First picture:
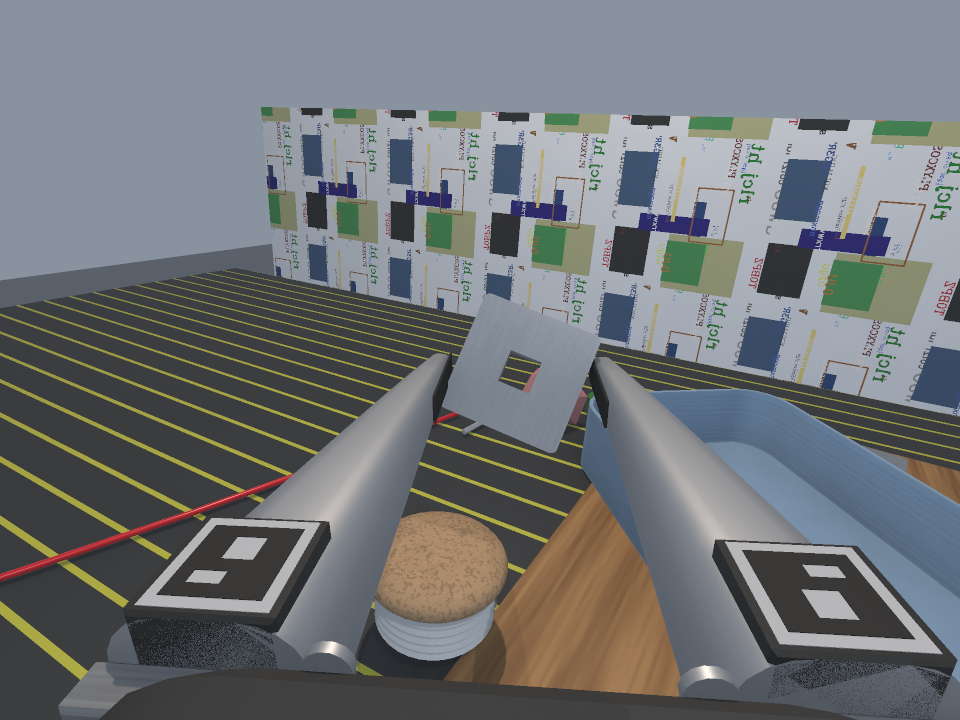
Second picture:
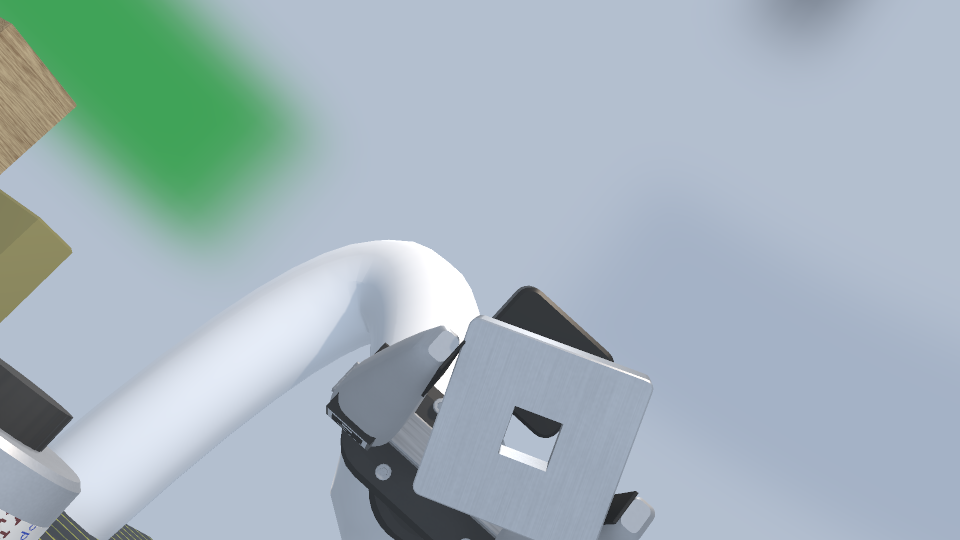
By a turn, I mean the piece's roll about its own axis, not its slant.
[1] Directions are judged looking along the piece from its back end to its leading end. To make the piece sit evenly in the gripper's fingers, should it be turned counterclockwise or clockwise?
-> counterclockwise

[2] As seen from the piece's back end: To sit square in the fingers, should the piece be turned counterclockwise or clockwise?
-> counterclockwise
